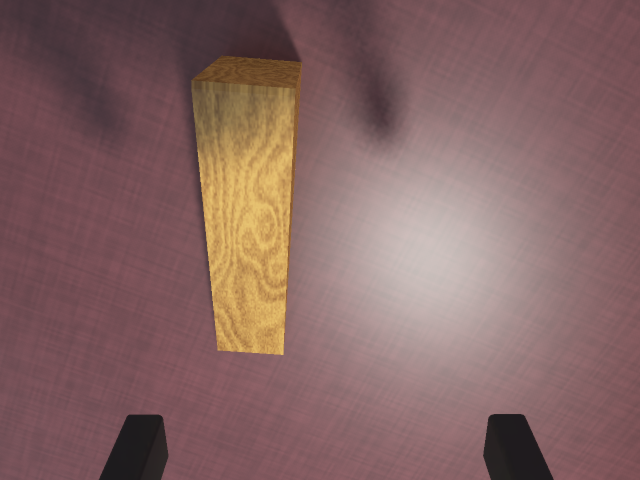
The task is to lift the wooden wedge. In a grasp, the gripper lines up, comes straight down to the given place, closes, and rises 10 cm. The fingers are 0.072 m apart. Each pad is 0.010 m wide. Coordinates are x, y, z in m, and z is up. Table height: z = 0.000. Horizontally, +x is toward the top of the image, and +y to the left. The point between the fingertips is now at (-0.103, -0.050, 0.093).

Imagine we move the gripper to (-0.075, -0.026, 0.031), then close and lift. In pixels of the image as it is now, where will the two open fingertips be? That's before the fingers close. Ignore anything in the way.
(125, 220) and (363, 219)

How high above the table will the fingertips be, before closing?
0.031 m

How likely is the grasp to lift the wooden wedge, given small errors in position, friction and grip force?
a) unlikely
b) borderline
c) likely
b

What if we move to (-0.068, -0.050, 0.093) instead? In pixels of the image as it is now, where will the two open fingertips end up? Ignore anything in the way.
(147, 301) and (505, 301)

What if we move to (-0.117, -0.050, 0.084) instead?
(180, 455) and (469, 455)

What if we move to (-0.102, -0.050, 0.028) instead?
(214, 292) and (436, 291)
